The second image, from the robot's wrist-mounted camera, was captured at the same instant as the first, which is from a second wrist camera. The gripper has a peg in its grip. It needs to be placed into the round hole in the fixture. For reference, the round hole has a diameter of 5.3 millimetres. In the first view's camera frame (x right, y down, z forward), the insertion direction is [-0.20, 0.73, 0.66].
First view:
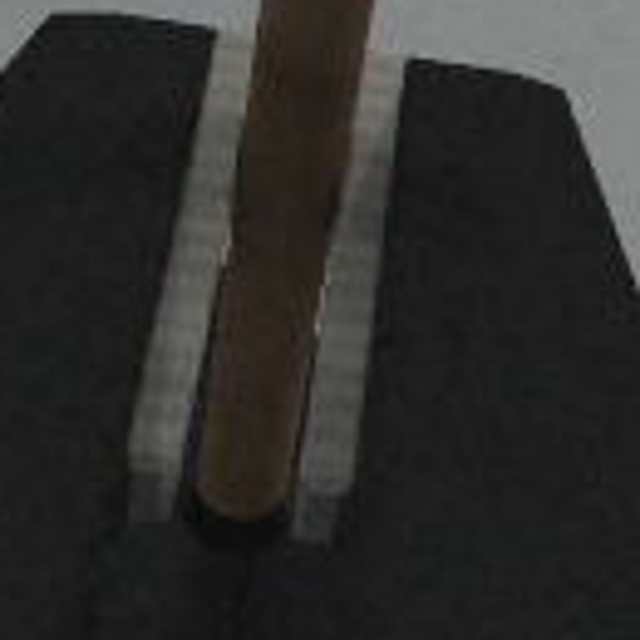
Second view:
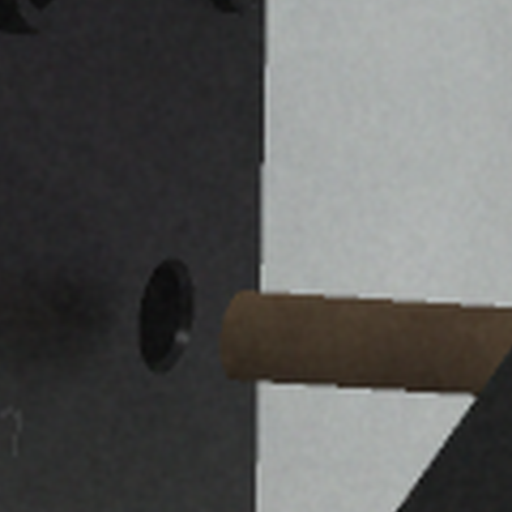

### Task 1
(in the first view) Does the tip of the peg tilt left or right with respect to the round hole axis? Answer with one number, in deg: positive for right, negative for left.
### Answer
0
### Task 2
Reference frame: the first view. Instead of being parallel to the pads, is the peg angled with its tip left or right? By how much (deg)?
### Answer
0°
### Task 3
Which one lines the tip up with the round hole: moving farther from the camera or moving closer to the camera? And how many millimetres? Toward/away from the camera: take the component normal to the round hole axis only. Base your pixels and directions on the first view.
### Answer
farther, 1 mm
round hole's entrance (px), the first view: [236, 506]
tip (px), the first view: [242, 479]
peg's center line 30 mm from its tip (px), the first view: [299, 118]
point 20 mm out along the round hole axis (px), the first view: [269, 291]
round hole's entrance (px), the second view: [167, 315]
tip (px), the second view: [240, 335]
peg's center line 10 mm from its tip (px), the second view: [424, 347]
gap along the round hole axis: 4 mm
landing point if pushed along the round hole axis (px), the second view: [160, 330]
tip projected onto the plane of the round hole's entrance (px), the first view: [236, 521]
